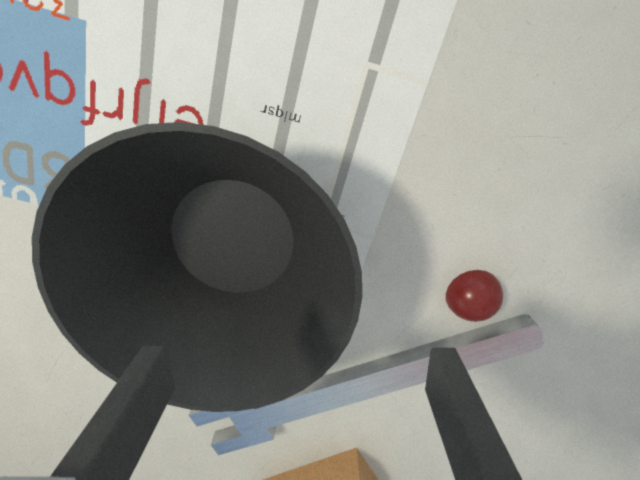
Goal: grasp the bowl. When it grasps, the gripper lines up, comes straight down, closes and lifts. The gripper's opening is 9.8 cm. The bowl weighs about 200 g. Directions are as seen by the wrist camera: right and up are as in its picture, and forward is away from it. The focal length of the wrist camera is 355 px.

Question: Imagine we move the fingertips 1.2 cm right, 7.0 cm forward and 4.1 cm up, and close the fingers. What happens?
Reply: It swings in the fingers, since they grip too far from its center of mass.
